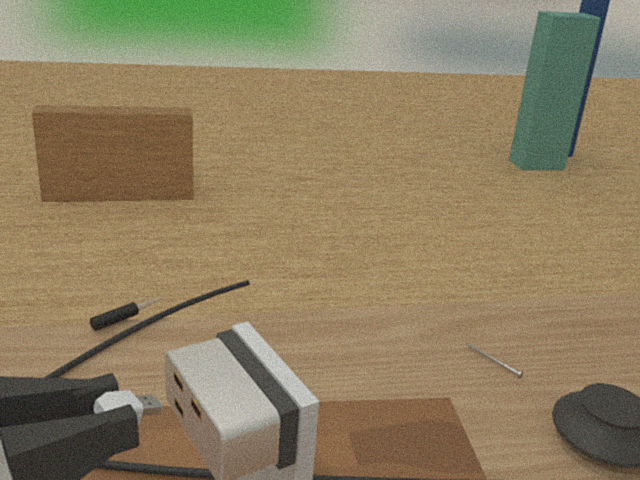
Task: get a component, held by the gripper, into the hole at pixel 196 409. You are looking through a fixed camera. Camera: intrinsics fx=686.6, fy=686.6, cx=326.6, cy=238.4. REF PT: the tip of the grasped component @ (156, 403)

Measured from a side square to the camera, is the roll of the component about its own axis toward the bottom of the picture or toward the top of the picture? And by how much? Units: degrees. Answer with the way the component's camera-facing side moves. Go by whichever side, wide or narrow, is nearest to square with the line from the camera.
33° down
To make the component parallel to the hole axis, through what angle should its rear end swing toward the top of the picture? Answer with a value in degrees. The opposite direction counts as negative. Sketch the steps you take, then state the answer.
Leading end at (156, 403)
30 mm back along its center line: (99, 410)
If it were straight, that would be at (95, 422)
The difference has a component of 10.1 px toward the top of the picture
At about 2.15 px/mm, that's 10.1 / 2.15 = 4.7 mm
Its rear end leans asin(4.7 / 30) = 9° that way, so its leading end points toward the bottom of the picture
Answer: -9
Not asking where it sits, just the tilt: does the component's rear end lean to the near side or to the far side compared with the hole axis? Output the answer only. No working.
near side
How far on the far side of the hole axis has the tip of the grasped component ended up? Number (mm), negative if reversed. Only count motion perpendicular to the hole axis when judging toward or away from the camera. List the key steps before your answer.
Leading end at (156, 403), hole at (196, 409)
Gap along the axis ≈ 21.0 mm
Pushed straight in, it lands at (196, 391)
Its miss has a component of 4.9 px to the near side
Scale that way ≈ 0.58 px/mm
Offset = 4.9 / 0.58 = 8.4 mm
Answer: -8.4
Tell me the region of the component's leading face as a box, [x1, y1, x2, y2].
[150, 393, 163, 414]
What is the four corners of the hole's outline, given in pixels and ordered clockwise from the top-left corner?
(191, 398), (200, 412), (200, 419), (191, 405)
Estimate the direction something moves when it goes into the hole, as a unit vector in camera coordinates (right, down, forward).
[0.85, -0.17, 0.51]
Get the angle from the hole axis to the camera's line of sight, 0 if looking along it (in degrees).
73
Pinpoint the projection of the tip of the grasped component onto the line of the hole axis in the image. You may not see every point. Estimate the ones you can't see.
(156, 421)
